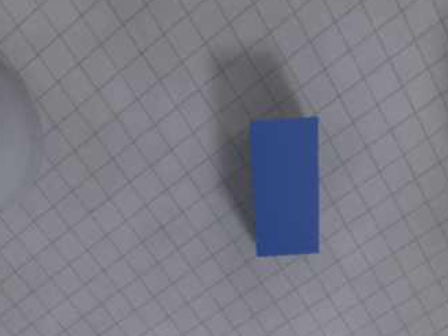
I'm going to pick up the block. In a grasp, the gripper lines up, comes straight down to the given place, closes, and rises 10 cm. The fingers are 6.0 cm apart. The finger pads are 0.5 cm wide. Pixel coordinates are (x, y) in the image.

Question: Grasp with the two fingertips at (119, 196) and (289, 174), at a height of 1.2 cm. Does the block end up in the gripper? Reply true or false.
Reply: false
